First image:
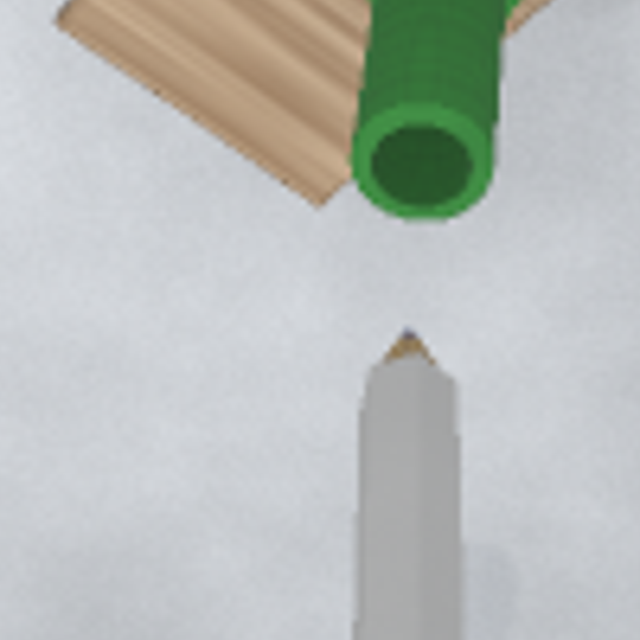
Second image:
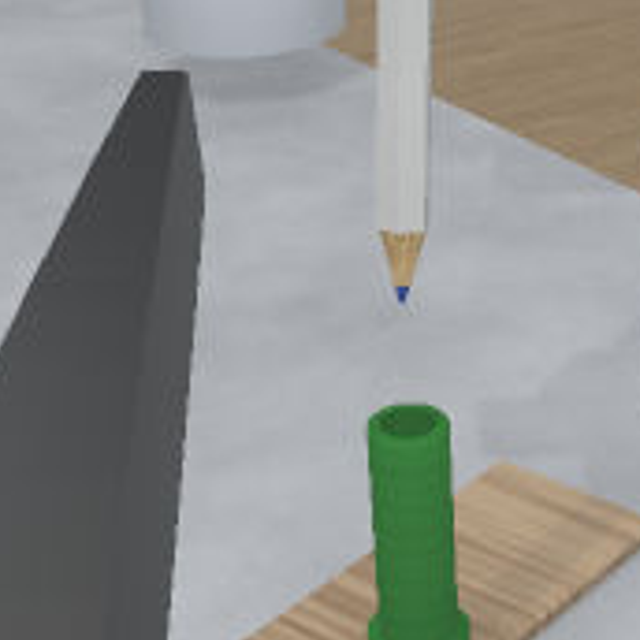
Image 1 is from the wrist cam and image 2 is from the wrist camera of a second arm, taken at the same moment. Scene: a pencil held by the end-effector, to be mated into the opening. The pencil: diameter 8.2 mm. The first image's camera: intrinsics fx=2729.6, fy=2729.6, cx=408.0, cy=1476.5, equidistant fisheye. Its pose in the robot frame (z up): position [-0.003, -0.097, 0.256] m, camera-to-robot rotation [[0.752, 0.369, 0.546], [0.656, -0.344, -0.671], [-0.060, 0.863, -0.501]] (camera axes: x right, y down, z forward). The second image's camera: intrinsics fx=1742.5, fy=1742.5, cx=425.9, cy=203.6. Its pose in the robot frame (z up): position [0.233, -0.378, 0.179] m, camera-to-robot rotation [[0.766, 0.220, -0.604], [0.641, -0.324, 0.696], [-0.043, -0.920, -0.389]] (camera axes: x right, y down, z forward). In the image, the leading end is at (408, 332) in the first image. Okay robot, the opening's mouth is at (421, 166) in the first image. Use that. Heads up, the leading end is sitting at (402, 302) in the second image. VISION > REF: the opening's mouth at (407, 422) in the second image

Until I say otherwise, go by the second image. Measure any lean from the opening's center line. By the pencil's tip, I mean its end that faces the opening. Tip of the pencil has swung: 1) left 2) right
1
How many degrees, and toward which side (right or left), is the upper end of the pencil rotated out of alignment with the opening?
4° to the right
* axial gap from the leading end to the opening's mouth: 22 mm
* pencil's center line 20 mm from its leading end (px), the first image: (408, 446)
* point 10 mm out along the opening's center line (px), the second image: (404, 364)
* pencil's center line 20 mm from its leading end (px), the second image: (403, 169)
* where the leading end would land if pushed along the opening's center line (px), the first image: (423, 194)
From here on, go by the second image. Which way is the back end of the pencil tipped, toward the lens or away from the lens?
Away from the lens
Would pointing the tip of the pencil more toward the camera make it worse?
Yes
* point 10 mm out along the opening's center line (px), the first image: (415, 226)
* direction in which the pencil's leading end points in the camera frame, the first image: [0.00, -0.78, 0.63]
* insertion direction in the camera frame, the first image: [0.06, -0.86, 0.50]
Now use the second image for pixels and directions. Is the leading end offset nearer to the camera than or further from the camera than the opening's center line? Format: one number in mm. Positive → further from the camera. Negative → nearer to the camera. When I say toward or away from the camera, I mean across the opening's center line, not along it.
-3
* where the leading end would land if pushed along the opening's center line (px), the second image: (408, 432)
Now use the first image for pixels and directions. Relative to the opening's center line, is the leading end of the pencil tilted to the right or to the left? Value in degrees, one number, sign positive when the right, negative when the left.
-3
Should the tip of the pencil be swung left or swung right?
It should be swung right.
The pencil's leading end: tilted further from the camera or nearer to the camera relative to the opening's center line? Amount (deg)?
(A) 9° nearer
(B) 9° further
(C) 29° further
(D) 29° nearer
B
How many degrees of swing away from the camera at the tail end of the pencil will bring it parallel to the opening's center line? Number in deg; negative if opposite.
+9
